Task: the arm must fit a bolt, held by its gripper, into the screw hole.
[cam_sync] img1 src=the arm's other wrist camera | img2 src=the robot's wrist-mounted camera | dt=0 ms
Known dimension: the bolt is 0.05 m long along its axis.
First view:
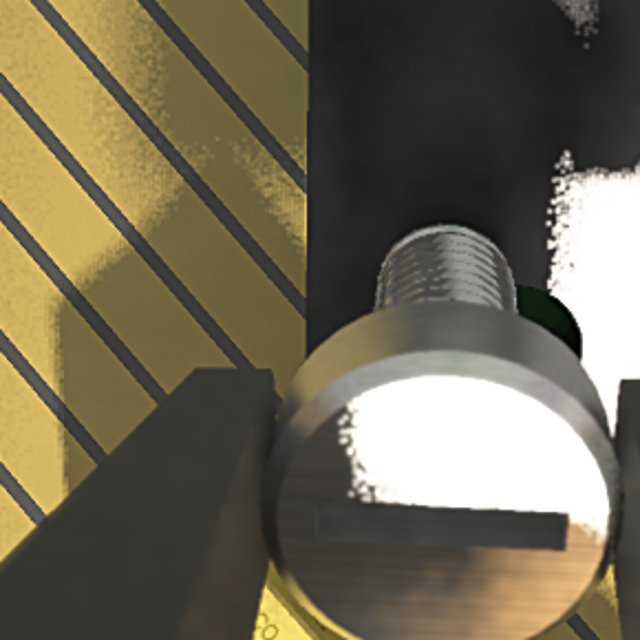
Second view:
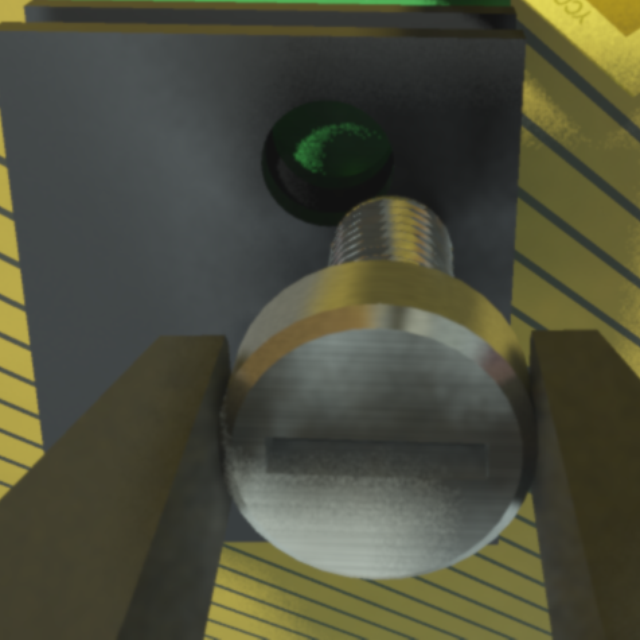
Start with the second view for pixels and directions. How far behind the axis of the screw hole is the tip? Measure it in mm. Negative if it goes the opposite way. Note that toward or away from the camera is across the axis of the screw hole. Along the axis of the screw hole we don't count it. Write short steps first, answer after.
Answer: The second view: tip at (391, 249), screw hole at (327, 164)
The first view: tip at (445, 286), screw hole at (512, 350)
Let g be the gap along the axis, d the offset away from the second view's camera, and s the offset to the right in the second view
s ≈ 9.4 mm
In the second view it looks 9.2 mm out along the axis: 0.33 g + 0.94 d - 0.08 s = 9.2
In the first view it looks -7.8 mm out along the axis: 0.44 g - 0.88 d - 0.19 s = -7.8
Solving: g = 4.4 mm, d = 9.0 mm
Answer: +9.0

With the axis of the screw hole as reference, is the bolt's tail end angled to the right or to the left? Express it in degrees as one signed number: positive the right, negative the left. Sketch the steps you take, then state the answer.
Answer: Tip at (391, 249)
30 mm back along its center line: (384, 359)
If it were straight, that would be at (388, 359)
The difference has a component of 4.1 px to the left
At about 9.26 px/mm, that's 4.1 / 9.26 = 0.4 mm
Its tail end leans asin(0.4 / 30) = 1° that way, so its tip points to the right
Answer: -1

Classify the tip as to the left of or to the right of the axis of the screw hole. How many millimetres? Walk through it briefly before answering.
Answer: Tip at (391, 249), screw hole at (327, 164)
Gap along the axis ≈ 4.5 mm
Pushed straight in, it lands at (392, 236)
Its miss has a component of 71.4 px to the right
Scale that way ≈ 7.57 px/mm
Offset = 71.4 / 7.57 = 9.4 mm
Answer: 9.4 mm right
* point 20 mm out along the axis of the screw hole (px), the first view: (517, 431)
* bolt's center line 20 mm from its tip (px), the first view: (444, 364)
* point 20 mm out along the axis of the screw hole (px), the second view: (317, 221)
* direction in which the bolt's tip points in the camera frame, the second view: [0.01, -0.41, 0.91]
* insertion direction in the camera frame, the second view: [-0.01, -0.41, 0.91]
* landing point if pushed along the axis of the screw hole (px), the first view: (446, 271)
